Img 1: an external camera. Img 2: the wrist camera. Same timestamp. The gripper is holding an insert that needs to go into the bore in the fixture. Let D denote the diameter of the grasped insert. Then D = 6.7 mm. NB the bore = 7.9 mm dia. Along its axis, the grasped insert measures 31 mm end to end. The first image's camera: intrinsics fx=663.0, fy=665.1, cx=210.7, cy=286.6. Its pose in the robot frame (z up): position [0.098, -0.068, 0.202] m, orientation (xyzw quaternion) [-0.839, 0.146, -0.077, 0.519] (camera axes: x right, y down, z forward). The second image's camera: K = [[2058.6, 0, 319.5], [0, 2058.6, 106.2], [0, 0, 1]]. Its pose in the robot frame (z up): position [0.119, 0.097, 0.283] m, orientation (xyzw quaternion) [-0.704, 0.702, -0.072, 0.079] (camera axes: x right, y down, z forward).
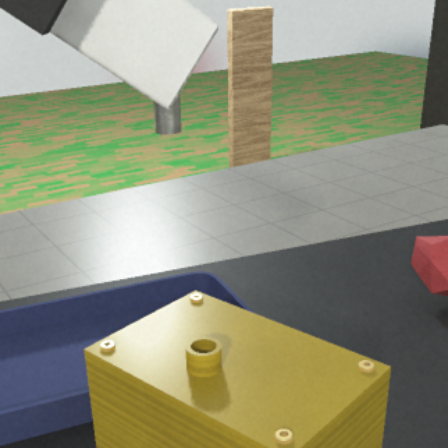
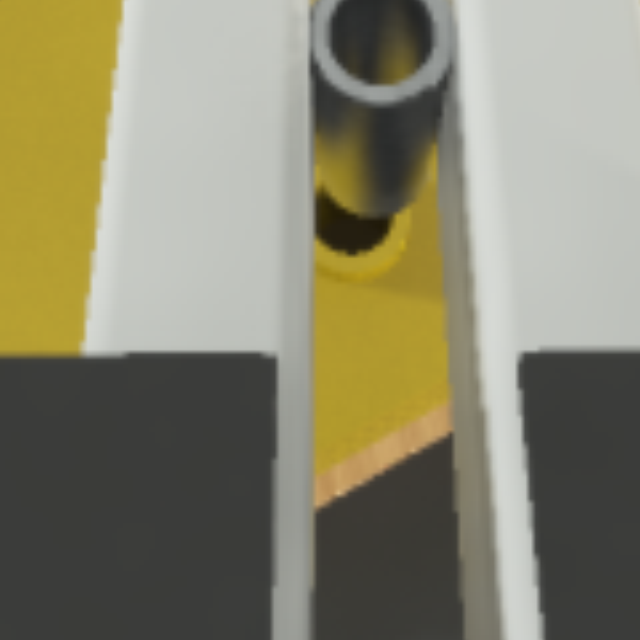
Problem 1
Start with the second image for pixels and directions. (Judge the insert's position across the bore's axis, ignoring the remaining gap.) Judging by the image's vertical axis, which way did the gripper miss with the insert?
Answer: Down

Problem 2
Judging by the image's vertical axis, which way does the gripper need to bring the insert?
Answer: Up

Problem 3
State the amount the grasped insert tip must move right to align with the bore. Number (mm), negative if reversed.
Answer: -1.0

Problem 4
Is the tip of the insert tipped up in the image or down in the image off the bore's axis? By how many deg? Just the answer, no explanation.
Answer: 0°

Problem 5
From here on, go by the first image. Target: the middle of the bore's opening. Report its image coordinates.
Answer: (203, 346)

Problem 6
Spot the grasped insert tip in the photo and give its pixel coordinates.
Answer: (168, 131)

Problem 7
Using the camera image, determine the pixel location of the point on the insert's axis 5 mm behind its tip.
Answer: (167, 111)

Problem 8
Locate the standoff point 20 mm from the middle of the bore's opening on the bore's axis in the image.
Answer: (201, 286)

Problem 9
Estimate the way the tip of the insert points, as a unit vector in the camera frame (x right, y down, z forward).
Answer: [0.02, 0.90, 0.44]

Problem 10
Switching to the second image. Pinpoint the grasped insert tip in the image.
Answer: (375, 161)

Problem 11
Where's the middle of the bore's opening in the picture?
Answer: (351, 212)

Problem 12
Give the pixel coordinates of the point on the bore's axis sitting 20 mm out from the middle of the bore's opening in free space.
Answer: (352, 172)

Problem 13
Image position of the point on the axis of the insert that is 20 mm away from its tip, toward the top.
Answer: (378, 86)

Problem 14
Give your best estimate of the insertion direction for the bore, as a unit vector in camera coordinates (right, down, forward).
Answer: [0.01, 0.21, 0.98]

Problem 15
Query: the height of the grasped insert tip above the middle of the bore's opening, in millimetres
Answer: 65.9

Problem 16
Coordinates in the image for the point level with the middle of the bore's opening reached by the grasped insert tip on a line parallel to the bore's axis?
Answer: (362, 297)

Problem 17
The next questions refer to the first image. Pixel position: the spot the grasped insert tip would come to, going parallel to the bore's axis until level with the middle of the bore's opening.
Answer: (179, 352)

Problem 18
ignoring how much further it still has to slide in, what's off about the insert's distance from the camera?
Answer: it's too close

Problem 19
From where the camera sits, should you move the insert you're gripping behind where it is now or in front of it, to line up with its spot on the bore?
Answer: Behind
